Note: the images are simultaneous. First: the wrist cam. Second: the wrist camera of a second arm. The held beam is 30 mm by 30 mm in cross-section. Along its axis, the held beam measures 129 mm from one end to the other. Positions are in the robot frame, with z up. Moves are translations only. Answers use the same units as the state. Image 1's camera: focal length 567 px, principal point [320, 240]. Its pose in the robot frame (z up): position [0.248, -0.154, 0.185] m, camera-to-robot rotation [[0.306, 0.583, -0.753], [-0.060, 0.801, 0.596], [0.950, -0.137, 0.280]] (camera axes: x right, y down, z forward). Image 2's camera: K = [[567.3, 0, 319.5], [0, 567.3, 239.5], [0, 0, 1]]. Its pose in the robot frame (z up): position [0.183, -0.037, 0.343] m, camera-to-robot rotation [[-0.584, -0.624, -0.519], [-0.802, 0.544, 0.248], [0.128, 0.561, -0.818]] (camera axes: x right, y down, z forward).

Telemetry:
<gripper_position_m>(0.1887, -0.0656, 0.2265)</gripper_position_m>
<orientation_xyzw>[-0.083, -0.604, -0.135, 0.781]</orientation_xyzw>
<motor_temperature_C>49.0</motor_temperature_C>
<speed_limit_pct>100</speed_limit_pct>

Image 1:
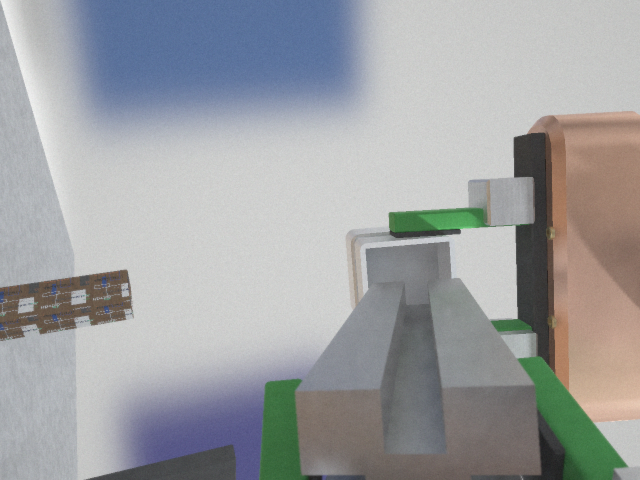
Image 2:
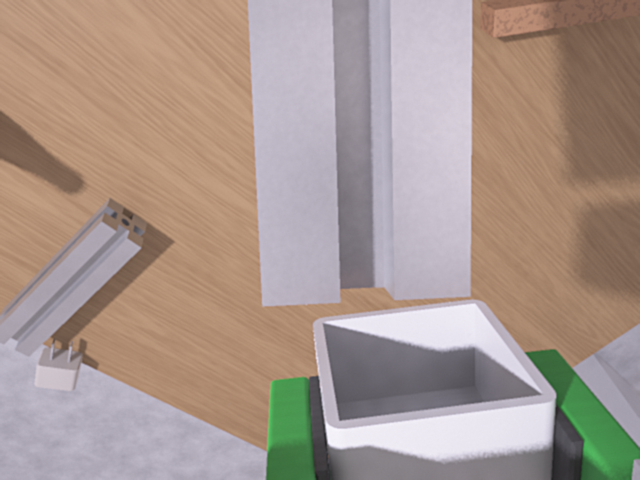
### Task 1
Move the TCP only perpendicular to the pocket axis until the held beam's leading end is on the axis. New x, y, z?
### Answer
(0.1835, -0.0742, 0.2274)
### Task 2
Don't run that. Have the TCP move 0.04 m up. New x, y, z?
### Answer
(0.1887, -0.0656, 0.2665)
